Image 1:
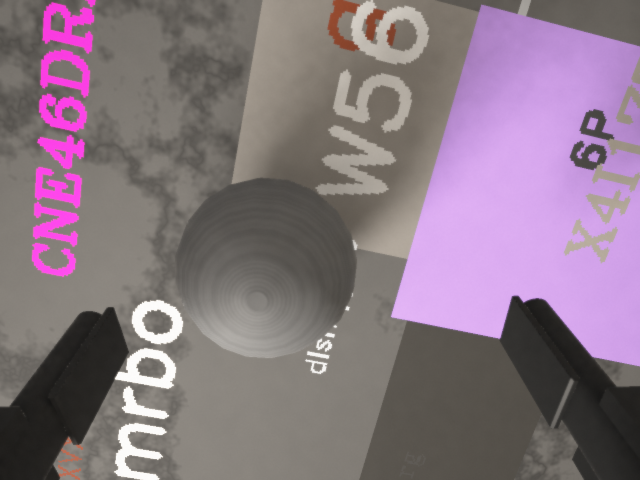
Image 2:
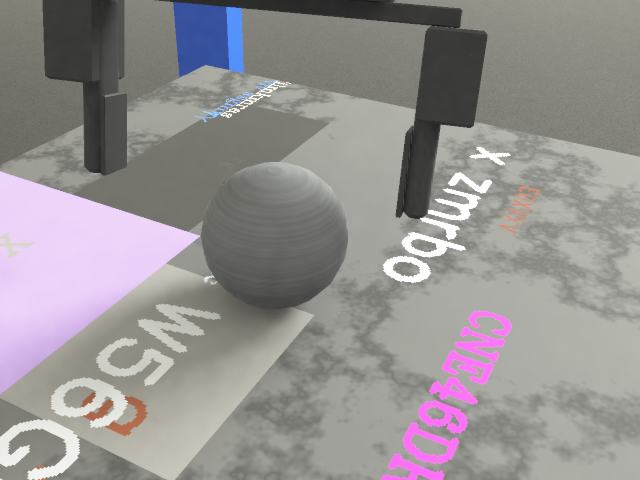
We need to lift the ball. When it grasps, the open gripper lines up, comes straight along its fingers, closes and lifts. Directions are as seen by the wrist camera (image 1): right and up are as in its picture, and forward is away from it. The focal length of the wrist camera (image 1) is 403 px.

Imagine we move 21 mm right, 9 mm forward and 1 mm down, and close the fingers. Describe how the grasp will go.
A finger hits the ball on the way in.

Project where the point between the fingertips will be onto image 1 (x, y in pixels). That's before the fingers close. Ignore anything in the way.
[384, 320]

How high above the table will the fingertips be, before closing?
26 mm
